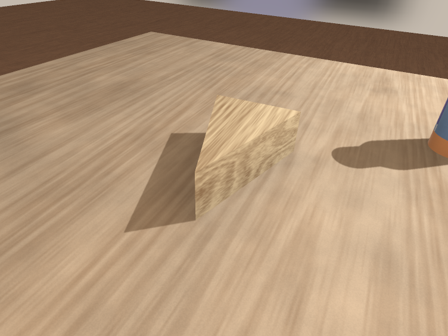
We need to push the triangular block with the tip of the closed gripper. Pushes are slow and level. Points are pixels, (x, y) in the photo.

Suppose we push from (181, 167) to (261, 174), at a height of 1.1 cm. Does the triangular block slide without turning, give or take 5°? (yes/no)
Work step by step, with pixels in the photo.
In the photo, it goes mostly right.
The center of mass is at (239, 142). Projected to the push's height, it's at (239, 150).
The push's line passes below the center of mass.
Pushing right, below the center of mass, turns it counterclockwise.
Answer: no
